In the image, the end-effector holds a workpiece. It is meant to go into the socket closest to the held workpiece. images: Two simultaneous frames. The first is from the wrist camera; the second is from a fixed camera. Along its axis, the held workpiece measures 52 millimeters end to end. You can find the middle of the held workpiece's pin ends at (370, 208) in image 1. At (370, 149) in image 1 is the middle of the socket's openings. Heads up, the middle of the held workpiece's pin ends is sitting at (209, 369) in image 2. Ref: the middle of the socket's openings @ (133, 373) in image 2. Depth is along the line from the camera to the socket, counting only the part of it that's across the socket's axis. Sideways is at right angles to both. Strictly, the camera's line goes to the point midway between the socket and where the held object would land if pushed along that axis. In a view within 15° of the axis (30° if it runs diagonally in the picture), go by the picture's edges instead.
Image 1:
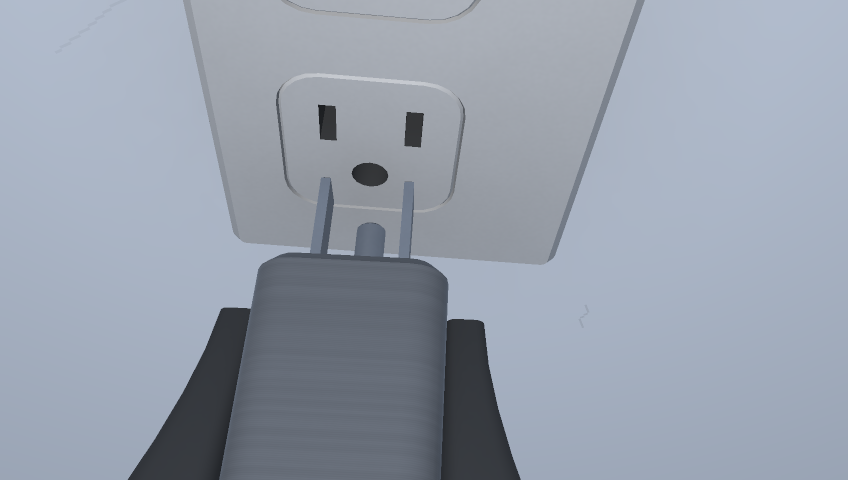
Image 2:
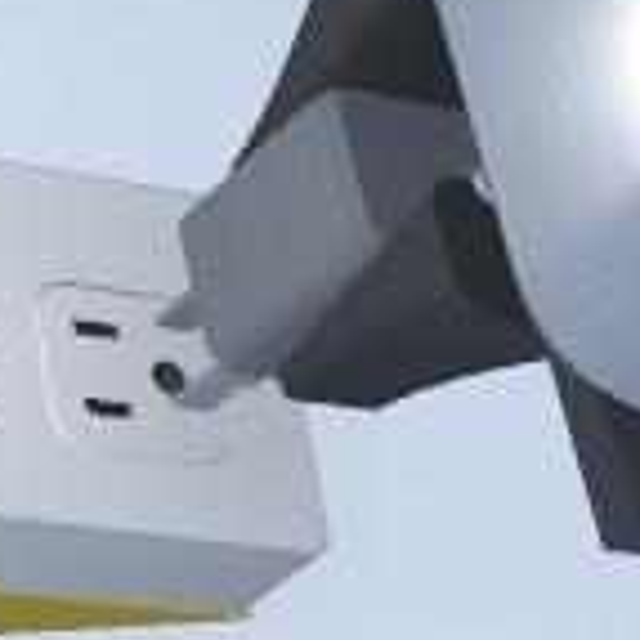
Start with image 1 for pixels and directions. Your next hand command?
Tilt the workpiece's tail end 3 degrees nearer to the camera, pivoting on its tip. Twist it 3 degrees clockwise, as seen from its tail end. Shift the workpiece 0.9 mm to the left and 10.6 mm nearer to the camera. Then guide it straight in.
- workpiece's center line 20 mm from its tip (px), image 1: (358, 320)
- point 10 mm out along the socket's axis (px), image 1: (364, 201)
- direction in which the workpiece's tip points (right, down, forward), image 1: [0.04, -0.85, 0.53]
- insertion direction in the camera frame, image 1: [0.04, -0.81, 0.58]
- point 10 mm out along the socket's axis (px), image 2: (170, 339)
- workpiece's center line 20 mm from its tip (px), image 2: (295, 301)
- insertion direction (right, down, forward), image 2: [-0.37, 0.45, 0.81]
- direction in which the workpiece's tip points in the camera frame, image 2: [-0.42, 0.45, 0.79]
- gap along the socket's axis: 3.1 mm
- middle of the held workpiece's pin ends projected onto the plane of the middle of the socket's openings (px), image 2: (198, 380)
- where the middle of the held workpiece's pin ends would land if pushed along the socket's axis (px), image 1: (371, 193)
